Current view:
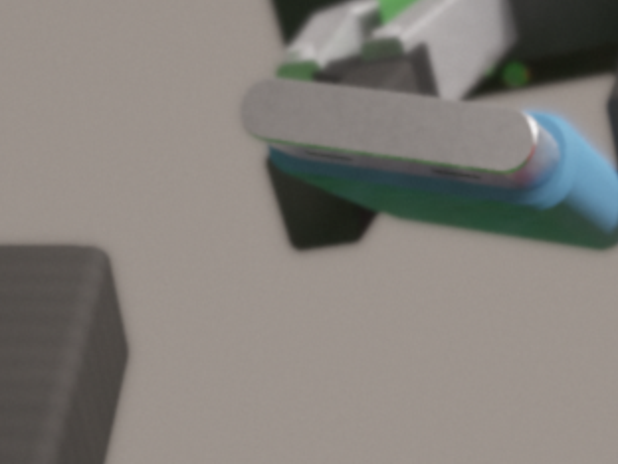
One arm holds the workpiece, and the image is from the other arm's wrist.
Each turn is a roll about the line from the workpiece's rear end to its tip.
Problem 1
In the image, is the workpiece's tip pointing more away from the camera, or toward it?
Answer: toward

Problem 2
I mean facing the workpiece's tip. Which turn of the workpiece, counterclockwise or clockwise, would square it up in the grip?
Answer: counterclockwise

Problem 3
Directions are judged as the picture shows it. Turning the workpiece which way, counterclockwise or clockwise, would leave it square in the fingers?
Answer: counterclockwise

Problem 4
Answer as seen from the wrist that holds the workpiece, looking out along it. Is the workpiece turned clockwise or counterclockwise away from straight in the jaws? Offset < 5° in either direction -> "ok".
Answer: counterclockwise
